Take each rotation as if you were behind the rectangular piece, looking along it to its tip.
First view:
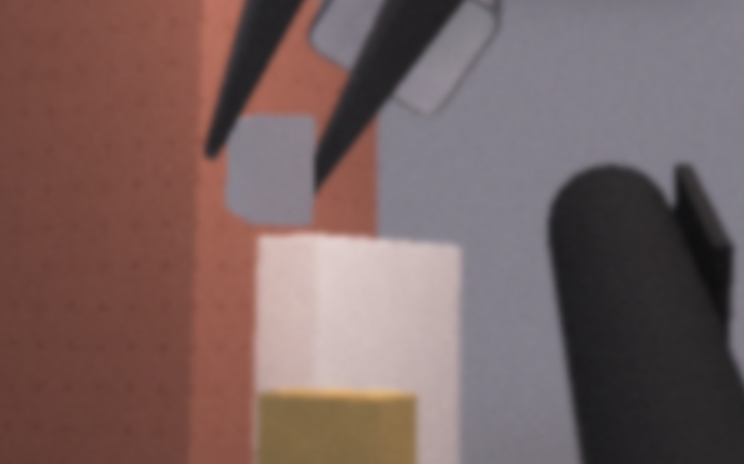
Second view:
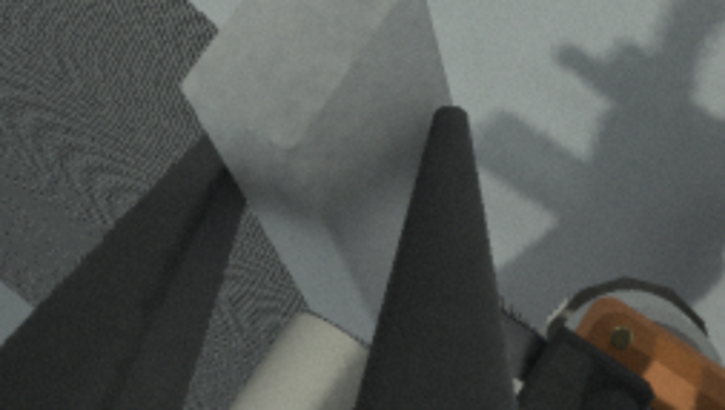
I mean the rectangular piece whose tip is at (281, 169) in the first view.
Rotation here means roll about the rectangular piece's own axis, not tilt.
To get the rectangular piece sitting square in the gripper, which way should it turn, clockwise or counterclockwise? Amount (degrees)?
counterclockwise, 29 degrees
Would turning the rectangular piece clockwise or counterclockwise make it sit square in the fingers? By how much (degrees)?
counterclockwise, 29 degrees
